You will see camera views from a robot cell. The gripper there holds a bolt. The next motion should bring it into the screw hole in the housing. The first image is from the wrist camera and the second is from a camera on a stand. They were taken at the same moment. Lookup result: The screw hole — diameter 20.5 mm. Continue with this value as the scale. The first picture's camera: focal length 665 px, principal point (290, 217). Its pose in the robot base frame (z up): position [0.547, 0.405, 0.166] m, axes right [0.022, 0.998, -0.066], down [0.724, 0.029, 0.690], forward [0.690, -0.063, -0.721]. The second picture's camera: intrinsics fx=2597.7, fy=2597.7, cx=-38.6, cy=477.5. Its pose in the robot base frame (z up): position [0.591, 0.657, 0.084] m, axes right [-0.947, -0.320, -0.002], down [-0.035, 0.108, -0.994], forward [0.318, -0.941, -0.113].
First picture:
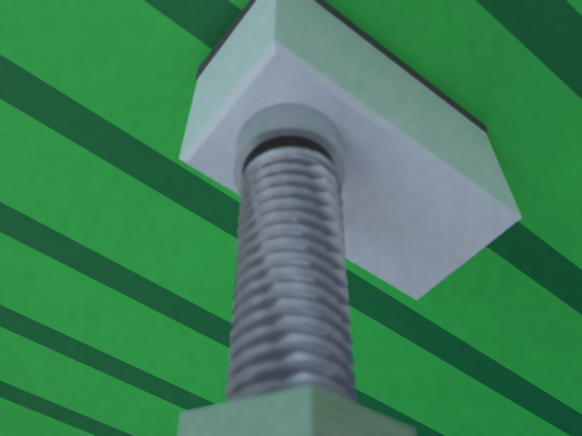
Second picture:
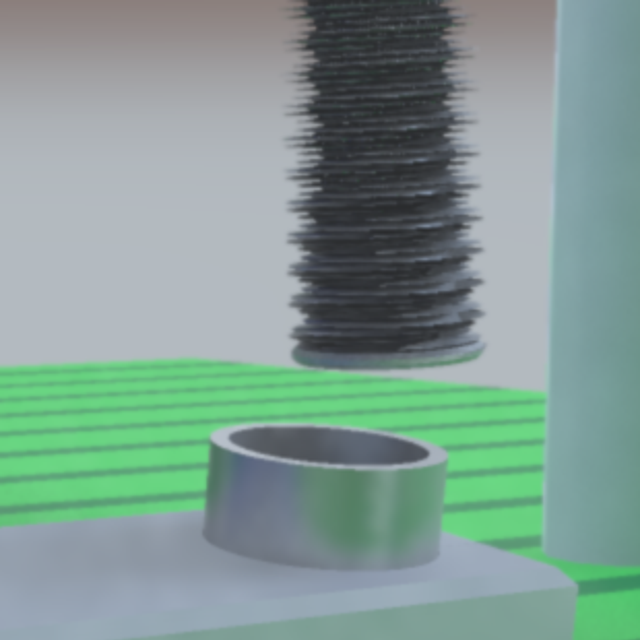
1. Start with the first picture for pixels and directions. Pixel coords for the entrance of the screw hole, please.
(289, 176)
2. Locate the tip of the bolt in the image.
(291, 182)
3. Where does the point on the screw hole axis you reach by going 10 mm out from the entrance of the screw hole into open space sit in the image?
(289, 204)
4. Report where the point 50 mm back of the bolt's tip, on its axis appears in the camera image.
(290, 412)
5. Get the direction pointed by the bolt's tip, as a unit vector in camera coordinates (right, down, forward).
[0.00, -0.71, 0.70]
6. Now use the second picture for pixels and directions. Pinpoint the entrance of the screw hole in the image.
(328, 445)
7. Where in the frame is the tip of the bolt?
(387, 358)
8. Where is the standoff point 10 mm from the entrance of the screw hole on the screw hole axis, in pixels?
(336, 348)
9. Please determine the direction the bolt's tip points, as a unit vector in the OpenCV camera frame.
[0.05, 0.99, 0.16]
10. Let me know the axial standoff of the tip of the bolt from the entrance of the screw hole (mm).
10 mm
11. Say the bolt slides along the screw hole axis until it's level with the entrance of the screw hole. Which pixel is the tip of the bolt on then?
(379, 451)
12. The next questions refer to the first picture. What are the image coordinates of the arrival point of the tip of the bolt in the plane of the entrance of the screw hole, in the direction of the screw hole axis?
(291, 155)
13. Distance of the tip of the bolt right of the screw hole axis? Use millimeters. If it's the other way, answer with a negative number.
0
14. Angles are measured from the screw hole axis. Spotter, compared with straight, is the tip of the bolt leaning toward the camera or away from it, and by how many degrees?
Toward the camera, 7°
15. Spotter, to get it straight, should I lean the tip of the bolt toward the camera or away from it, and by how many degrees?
Away from the camera, 7°
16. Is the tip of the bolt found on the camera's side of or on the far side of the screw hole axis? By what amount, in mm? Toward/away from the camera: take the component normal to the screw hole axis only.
Camera's side, 5 mm
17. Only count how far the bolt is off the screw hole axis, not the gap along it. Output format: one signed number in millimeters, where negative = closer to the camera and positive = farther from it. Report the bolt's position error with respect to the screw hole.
-5
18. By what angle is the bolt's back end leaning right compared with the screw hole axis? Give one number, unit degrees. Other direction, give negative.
0
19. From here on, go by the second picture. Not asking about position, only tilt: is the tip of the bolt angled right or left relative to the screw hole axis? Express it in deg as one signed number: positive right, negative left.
7
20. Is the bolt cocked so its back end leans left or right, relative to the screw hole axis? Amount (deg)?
Left, 7°
